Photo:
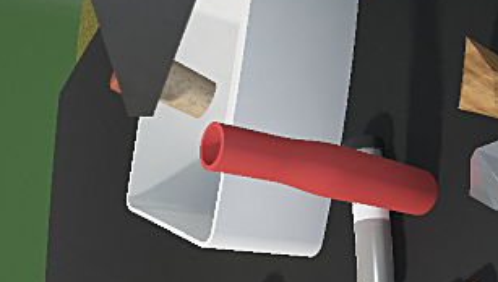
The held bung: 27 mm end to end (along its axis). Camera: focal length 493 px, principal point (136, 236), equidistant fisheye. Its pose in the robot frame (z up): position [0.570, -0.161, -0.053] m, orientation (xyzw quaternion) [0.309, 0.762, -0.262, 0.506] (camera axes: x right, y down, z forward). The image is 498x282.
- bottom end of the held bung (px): (205, 100)
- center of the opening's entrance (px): (211, 145)
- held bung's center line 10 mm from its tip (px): (175, 84)
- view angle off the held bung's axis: 74°
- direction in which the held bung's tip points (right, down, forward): [0.89, 0.36, 0.27]
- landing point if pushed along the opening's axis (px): (250, 110)

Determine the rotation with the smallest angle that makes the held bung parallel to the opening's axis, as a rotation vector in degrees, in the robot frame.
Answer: [-14, 10, 0]

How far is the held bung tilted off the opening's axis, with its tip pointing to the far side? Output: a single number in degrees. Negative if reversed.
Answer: -8

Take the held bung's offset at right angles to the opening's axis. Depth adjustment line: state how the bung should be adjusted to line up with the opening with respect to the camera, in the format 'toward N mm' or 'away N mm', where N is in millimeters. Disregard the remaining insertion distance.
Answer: away 20.3 mm

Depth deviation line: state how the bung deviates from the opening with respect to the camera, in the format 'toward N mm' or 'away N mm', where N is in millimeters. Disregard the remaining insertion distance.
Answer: toward 20.3 mm

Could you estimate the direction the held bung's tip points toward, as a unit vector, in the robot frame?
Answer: [0.16, 0.23, -0.96]

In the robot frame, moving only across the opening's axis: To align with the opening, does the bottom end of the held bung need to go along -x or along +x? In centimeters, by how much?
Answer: +x, 2.11 cm

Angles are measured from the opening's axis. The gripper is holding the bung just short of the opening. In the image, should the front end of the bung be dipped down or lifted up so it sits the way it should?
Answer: up

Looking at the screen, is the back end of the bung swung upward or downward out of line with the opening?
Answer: upward
